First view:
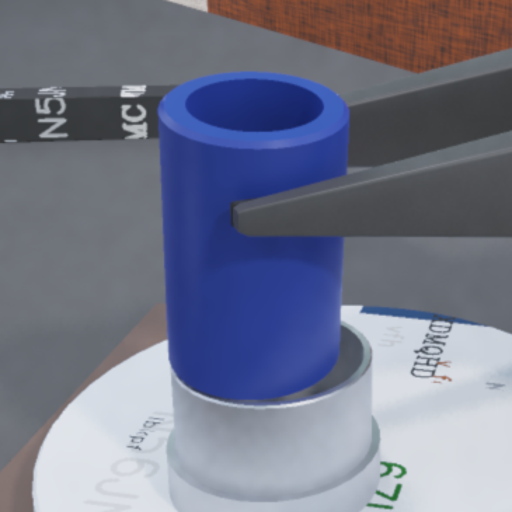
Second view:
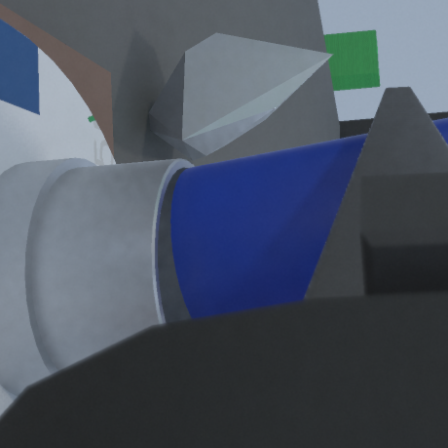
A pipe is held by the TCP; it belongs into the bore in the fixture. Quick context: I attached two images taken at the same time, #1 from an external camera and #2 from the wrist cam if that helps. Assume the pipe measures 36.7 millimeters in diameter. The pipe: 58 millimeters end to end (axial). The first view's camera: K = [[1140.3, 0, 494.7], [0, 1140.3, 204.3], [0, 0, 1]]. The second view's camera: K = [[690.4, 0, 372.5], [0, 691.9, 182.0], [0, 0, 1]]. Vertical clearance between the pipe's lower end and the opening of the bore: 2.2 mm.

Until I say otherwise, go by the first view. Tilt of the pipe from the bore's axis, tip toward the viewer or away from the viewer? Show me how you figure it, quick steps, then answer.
Tip at (255, 348)
50 mm back along its center line: (255, 140)
If it were straight, that would be at (247, 130)
The difference has a component of 8.4 px toward the viewer
At about 1.57 px/mm, that's 8.4 / 1.57 = 5.4 mm
Its back end leans asin(5.4 / 50) = 6° that way, so its tip points away from the viewer
Final answer: away

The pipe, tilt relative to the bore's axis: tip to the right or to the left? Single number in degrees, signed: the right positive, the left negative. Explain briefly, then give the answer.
Tip at (255, 348)
50 mm back along its center line: (255, 140)
If it were straight, that would be at (247, 130)
The difference has a component of 7.5 px to the right
At about 5.09 px/mm, that's 7.5 / 5.09 = 1.5 mm
Its back end leans asin(1.5 / 50) = 2° that way, so its tip points to the left
Final answer: -2

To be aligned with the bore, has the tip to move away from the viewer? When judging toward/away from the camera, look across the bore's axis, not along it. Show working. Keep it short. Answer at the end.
The first view: tip at (255, 348), bore at (272, 353)
The second view: tip at (207, 253), bore at (193, 265)
Let g be the gap along the axis, d the offset away from the first view's camera, and s the offset to the right in the first view
s ≈ -3.8 mm
In the first view it looks 1.4 mm out along the axis: 0.87 g + 0.49 d = 1.4
In the second view it looks -2.2 mm across the axis (down is positive): 0.95 d + 0.32 s = -2.2
Solving: g = 2.2 mm, d = -1.0 mm
Final answer: yes

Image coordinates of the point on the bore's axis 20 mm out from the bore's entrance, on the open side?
(270, 271)

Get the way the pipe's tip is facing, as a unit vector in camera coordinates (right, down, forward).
[-0.10, 0.88, 0.46]

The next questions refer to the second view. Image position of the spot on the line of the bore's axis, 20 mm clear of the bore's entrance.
(290, 257)

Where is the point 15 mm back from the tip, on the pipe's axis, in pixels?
(276, 241)

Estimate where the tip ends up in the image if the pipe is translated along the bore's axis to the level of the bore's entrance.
(197, 254)

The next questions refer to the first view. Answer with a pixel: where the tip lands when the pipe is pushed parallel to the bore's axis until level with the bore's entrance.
(255, 357)

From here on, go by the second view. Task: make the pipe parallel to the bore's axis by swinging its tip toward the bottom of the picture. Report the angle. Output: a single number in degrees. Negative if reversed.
-5
